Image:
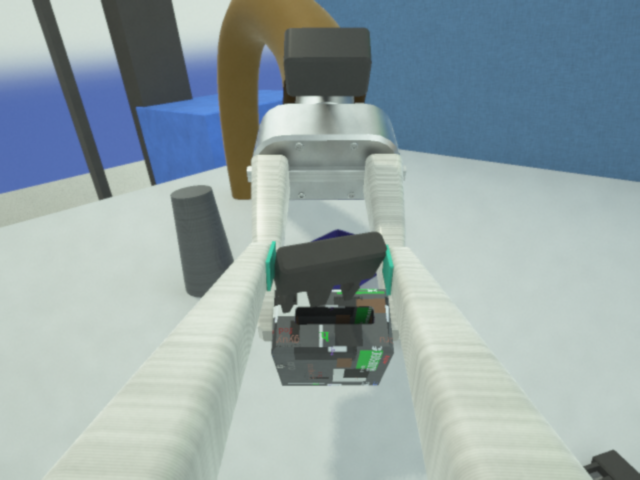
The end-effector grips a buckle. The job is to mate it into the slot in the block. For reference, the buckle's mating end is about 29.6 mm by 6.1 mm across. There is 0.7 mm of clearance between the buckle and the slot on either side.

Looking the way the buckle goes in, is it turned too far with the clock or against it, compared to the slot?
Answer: Against it
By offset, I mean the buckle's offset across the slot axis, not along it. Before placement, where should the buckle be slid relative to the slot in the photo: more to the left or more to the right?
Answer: It should be slid more to the right.
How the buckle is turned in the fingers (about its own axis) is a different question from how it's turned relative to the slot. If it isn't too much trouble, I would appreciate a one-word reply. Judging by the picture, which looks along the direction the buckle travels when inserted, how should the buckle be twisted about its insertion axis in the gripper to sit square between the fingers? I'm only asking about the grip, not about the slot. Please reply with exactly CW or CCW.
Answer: CW
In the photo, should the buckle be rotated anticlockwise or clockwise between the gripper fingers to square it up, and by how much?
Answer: It should be rotated 18° clockwise between the fingers.
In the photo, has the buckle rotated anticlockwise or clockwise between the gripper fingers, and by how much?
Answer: It has rotated 18° anticlockwise between the fingers.
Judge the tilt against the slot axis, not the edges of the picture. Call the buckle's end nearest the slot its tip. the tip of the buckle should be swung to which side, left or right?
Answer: right
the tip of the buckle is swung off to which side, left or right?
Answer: left
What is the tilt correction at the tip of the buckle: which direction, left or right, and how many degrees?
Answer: Right, 9°
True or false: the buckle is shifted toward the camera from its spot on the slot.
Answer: False
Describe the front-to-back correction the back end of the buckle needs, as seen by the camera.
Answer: Leaning away from the camera
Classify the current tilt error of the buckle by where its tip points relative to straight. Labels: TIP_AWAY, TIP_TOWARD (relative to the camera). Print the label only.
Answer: TIP_AWAY
